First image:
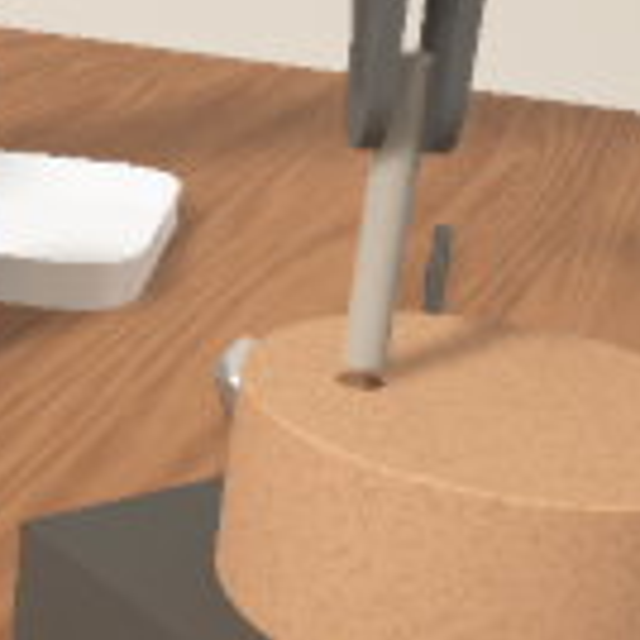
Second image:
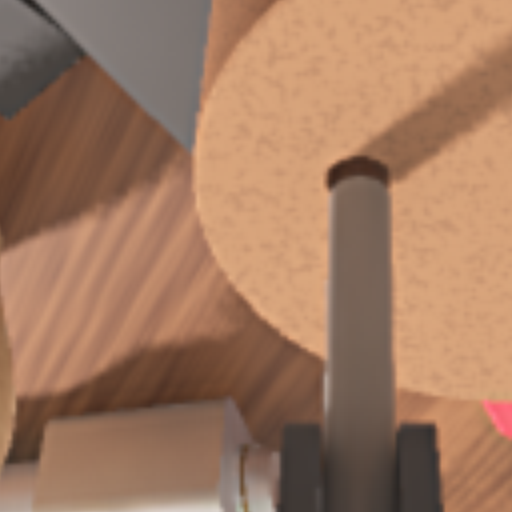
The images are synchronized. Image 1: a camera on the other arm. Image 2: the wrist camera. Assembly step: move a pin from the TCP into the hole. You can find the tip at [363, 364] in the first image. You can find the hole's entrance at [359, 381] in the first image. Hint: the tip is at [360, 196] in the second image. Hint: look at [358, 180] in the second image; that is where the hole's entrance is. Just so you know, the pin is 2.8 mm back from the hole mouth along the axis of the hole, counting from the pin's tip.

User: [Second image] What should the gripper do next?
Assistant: It's lined up and straight, so guide it straight in.
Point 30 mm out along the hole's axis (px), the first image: [389, 196]
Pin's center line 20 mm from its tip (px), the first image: [382, 242]
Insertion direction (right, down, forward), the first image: [-0.05, 0.93, 0.36]
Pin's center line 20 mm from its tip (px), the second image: [360, 335]
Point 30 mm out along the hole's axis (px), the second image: [358, 392]
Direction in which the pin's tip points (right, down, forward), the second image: [0.00, -0.60, 0.80]
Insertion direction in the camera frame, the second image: [0.00, -0.60, 0.80]
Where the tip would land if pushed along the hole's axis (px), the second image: [360, 179]
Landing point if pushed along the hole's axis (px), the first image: [360, 381]
